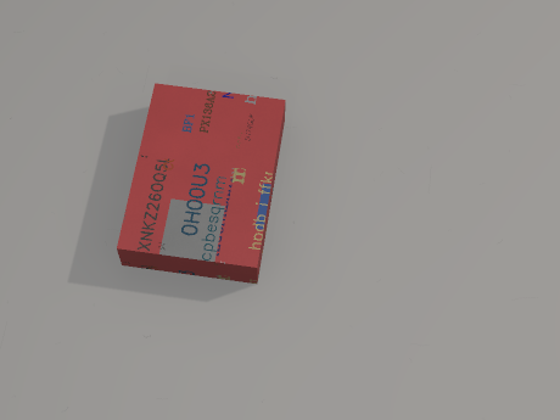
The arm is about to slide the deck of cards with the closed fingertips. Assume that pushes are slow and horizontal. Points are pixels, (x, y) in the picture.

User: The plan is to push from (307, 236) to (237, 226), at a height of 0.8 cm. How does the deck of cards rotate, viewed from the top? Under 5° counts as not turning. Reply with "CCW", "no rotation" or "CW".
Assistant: CW
